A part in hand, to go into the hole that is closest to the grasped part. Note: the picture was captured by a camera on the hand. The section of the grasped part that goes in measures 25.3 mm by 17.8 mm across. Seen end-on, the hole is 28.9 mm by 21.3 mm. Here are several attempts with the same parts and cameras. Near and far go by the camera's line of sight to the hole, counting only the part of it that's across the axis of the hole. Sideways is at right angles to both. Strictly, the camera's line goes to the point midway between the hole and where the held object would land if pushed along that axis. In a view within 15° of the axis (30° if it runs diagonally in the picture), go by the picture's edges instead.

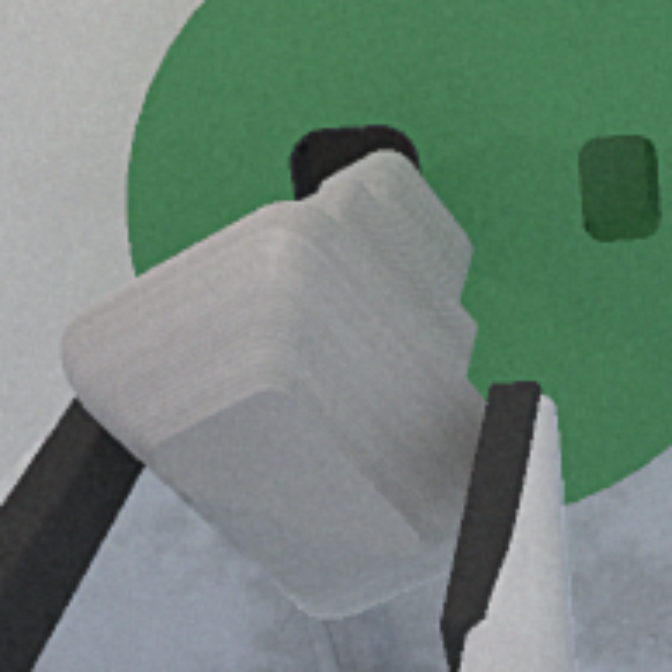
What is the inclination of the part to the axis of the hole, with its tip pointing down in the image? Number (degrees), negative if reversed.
-17
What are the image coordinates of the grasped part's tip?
(398, 219)
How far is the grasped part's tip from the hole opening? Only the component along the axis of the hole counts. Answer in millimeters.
Unclear from nearly end-on: probably 4 to 29 mm. A side view would help.

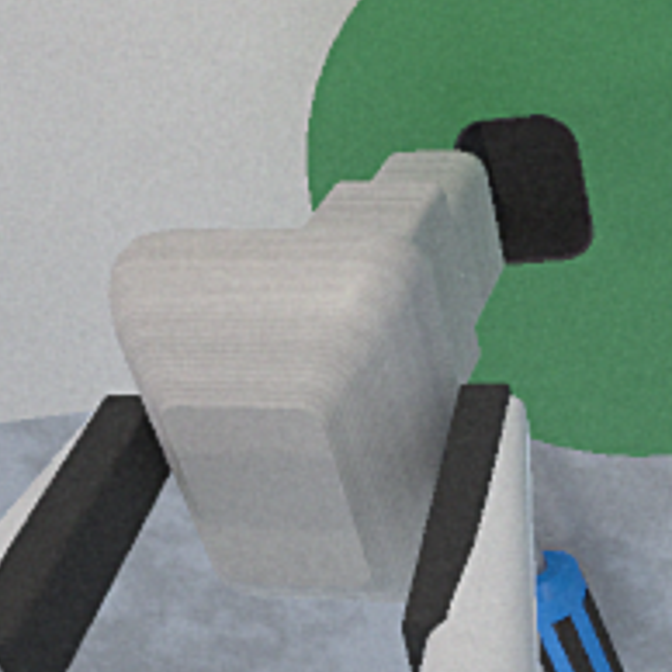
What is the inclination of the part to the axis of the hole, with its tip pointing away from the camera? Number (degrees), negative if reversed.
-3
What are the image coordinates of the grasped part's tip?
(447, 214)
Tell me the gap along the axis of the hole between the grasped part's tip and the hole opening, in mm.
15.9

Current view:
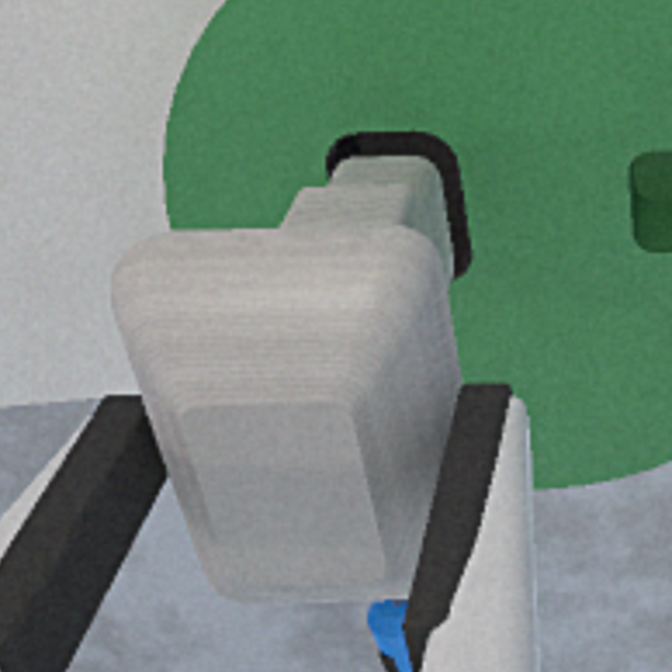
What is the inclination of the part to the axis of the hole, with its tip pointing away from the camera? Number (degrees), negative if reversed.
0
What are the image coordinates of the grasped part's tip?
(397, 219)
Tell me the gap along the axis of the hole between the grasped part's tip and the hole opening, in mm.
3.3

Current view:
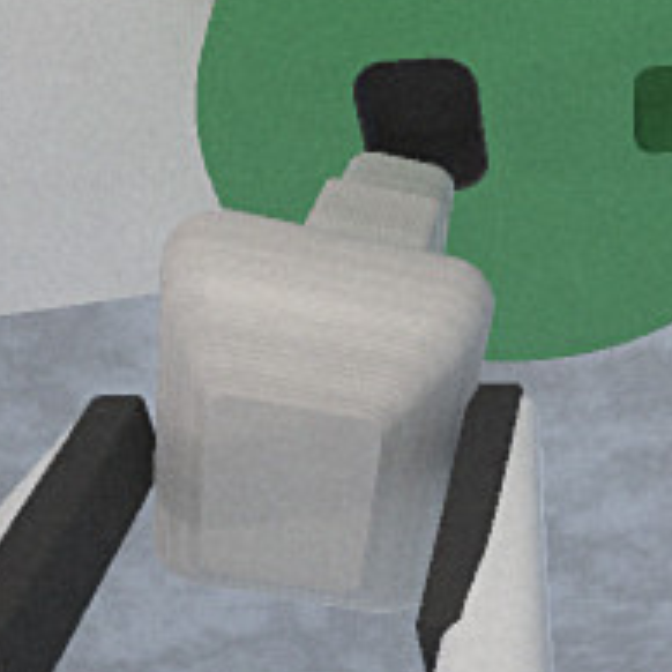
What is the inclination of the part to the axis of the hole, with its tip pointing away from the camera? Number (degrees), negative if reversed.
9
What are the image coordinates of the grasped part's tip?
(396, 219)
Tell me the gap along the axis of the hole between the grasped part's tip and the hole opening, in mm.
27.6

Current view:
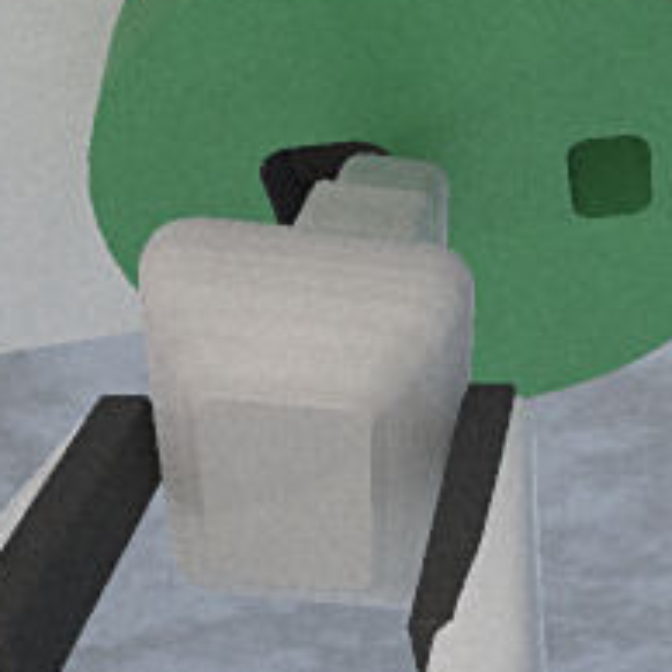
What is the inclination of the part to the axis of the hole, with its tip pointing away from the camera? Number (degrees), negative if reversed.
17
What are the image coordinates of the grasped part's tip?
(396, 219)
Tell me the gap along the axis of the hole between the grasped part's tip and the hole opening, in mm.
6.2

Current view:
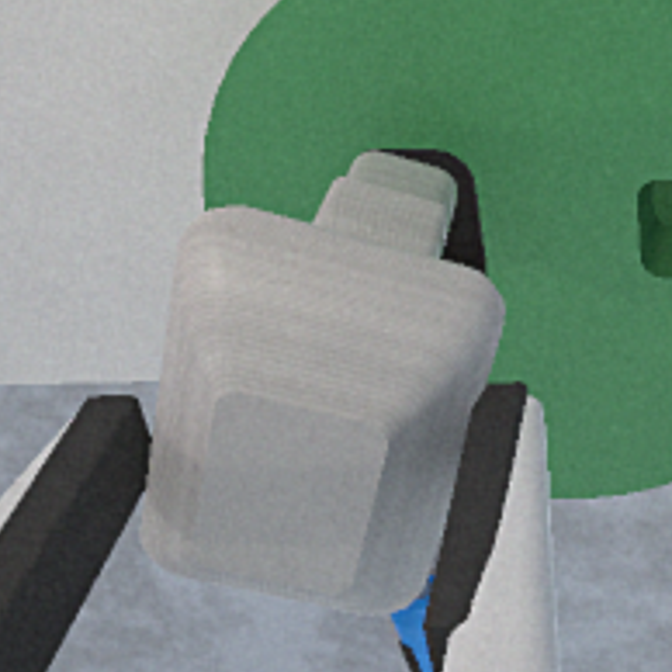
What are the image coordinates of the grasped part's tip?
(396, 219)
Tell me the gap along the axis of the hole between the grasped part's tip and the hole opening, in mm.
10.0

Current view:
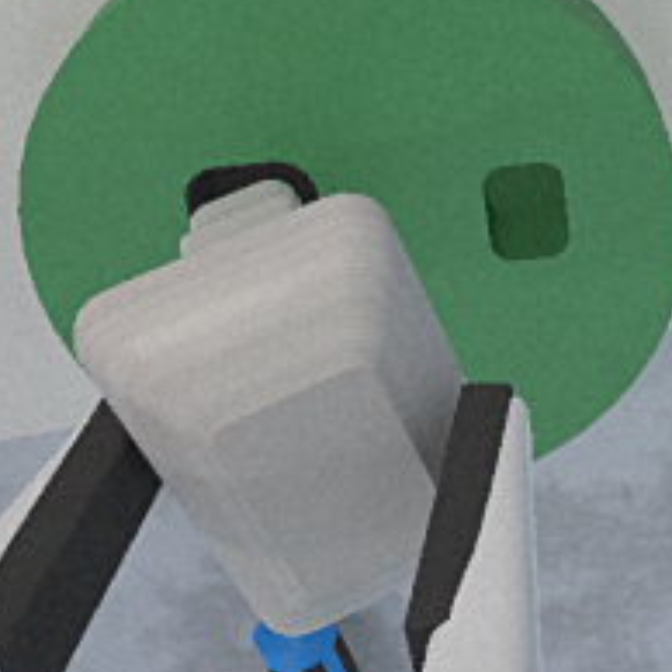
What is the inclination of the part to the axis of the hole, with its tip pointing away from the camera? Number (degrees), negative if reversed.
9
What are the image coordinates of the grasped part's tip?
(266, 253)
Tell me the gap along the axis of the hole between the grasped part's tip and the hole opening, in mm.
14.0

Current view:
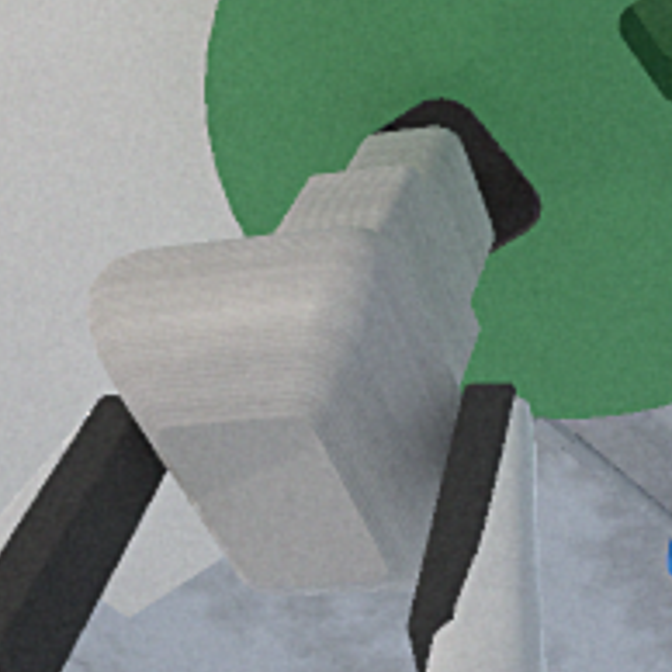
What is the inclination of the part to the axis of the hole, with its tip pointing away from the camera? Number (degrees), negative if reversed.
-7
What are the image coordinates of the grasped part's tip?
(430, 191)
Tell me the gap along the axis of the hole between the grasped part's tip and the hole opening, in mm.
8.1
